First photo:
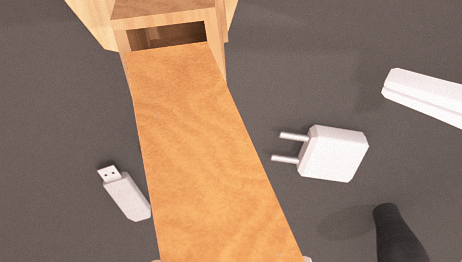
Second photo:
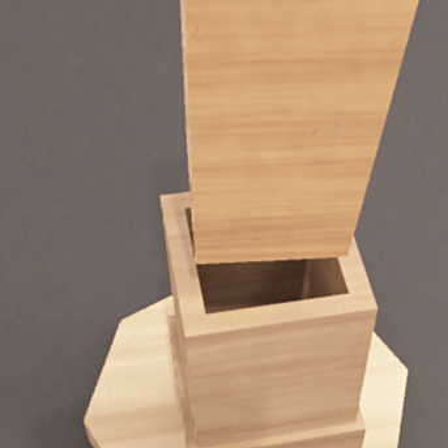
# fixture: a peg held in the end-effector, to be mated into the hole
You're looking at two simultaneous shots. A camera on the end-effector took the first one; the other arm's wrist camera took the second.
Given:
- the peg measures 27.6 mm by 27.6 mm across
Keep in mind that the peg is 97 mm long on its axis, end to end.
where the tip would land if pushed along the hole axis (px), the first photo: (171, 59)
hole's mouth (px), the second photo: (264, 249)
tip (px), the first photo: (170, 81)
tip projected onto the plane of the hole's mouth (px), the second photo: (264, 249)
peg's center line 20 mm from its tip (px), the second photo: (271, 126)
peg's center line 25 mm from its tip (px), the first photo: (182, 123)
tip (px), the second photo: (265, 195)
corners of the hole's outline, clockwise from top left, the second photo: (184, 208), (317, 191), (349, 293), (205, 314)
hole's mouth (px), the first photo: (171, 59)

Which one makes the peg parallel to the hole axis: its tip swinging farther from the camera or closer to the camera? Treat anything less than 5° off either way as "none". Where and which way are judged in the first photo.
none
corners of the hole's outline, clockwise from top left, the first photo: (125, 30), (204, 20), (214, 85), (142, 94)
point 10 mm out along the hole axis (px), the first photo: (170, 74)

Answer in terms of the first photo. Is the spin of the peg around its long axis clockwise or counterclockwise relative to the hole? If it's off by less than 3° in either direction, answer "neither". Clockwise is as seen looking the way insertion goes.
clockwise

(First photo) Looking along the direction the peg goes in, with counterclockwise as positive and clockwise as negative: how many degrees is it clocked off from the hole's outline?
-5.5°

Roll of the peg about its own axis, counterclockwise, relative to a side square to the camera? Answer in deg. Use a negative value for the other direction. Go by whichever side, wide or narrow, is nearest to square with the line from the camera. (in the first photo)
-8.7
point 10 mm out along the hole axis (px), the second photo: (264, 214)
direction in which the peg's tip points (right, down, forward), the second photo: [-0.07, 0.38, 0.92]
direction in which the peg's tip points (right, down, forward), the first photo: [-0.24, -0.60, 0.76]

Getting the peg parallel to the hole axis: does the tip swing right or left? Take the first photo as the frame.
right

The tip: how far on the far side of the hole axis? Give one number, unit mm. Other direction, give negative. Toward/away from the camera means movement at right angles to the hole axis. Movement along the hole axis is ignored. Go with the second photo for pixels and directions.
0.0
